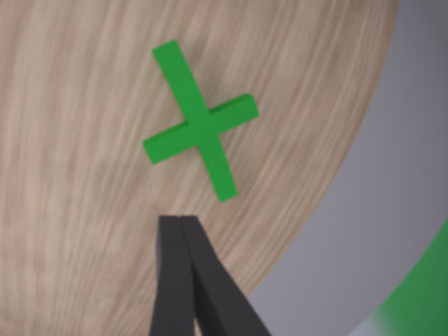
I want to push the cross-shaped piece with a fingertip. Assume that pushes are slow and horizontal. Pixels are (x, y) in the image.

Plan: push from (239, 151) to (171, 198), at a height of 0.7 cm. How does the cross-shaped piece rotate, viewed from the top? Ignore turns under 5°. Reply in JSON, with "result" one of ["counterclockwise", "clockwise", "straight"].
{"result": "clockwise"}
